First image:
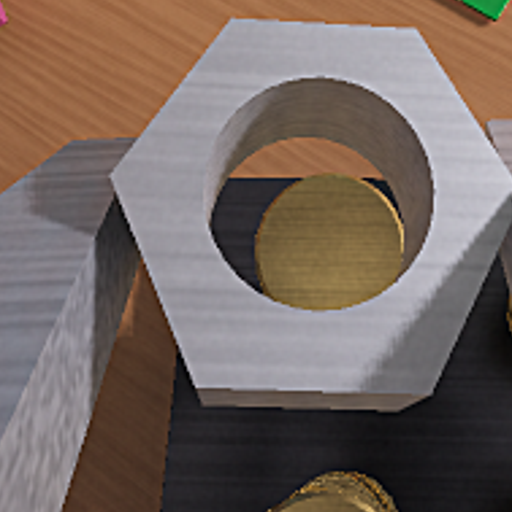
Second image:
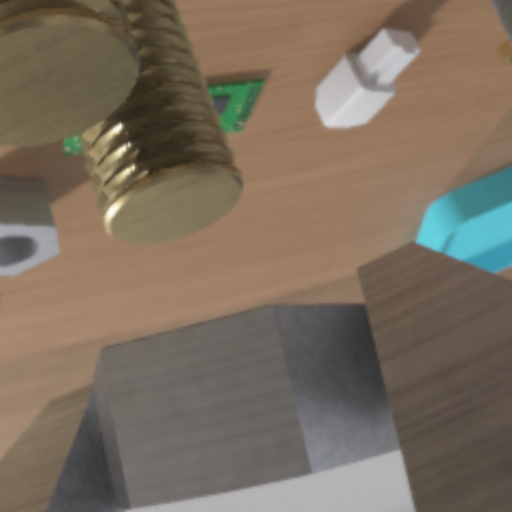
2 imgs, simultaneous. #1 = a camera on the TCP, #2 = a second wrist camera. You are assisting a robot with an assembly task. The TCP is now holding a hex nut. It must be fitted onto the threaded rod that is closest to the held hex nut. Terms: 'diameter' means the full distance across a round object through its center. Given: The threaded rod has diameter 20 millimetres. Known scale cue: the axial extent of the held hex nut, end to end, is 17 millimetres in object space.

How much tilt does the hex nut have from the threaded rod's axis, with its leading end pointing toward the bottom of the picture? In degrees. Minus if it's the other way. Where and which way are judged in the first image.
2.4

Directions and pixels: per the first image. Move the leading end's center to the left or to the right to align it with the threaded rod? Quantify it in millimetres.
right, 1.4 mm

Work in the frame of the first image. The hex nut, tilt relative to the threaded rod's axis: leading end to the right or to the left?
left

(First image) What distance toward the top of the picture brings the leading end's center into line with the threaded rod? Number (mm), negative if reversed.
2.0

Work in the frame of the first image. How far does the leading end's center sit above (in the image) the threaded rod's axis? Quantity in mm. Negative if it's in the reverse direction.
-2.0
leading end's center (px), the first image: (307, 232)
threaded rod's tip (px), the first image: (330, 248)
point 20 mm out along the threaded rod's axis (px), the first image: (320, 212)
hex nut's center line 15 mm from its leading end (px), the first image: (318, 191)
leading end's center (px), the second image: (229, 343)
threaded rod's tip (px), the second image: (175, 210)
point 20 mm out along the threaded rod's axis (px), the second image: (224, 351)
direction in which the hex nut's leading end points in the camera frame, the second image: [-0.22, -0.88, 0.43]
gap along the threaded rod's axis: 19.9 mm
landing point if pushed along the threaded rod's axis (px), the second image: (179, 201)
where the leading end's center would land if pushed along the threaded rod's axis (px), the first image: (318, 265)

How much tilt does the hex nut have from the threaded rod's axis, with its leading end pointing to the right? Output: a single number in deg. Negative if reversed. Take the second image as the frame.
7.1

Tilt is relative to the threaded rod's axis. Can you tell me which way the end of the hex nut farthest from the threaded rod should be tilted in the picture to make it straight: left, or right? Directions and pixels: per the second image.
Right
